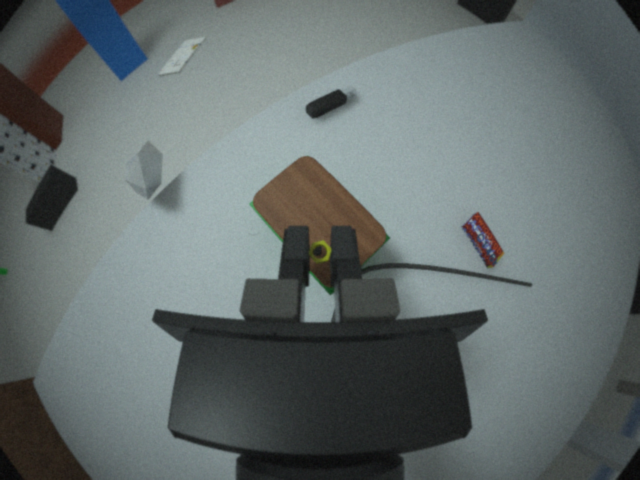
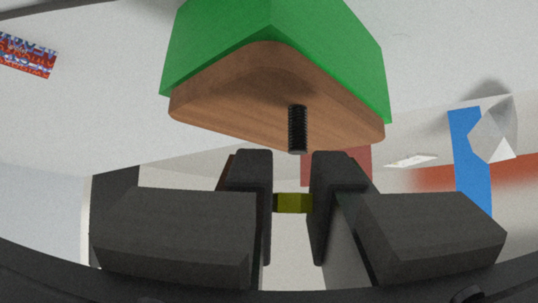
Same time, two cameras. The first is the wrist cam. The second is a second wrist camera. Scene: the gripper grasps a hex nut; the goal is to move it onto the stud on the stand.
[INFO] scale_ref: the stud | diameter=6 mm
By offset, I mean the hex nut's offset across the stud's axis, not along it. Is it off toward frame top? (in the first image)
No
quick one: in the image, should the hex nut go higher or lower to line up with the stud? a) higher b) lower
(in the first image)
a
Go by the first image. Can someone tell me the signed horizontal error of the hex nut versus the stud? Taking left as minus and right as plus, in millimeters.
+2 mm
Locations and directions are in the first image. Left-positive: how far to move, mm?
2 mm
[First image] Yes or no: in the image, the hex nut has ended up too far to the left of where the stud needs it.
No
